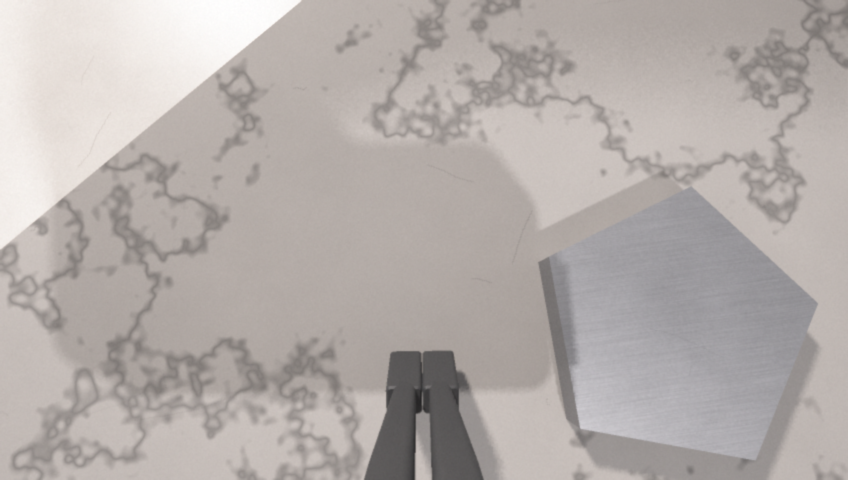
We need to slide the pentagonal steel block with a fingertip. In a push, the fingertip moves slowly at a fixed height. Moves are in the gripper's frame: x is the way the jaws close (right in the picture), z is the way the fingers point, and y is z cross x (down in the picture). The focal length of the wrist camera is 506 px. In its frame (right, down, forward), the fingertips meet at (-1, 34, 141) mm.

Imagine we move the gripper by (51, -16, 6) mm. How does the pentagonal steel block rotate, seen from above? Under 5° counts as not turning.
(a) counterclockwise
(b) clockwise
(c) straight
b

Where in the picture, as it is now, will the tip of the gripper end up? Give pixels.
(601, 299)

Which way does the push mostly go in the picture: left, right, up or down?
right

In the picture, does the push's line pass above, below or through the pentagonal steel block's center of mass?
Above it
